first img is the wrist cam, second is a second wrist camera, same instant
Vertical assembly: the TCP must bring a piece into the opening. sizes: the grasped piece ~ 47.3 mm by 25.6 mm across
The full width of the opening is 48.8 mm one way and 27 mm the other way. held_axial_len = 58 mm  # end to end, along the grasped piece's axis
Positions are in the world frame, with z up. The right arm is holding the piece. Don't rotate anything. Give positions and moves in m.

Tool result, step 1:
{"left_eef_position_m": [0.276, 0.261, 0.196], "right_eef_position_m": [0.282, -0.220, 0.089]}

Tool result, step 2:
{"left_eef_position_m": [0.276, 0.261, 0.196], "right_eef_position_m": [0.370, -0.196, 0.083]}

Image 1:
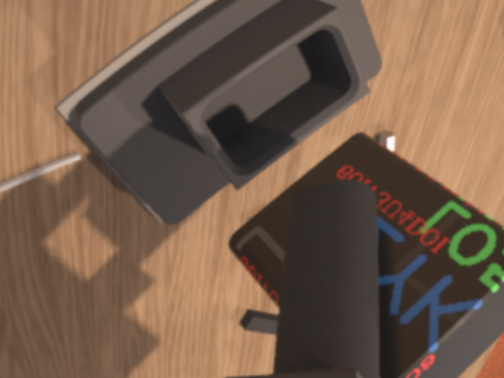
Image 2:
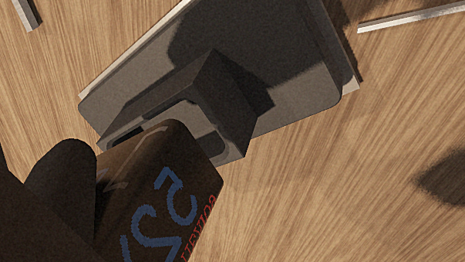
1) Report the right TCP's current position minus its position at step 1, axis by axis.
[0.088, 0.024, -0.006]
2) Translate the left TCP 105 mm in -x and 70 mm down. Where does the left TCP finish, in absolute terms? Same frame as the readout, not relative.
[0.171, 0.261, 0.126]
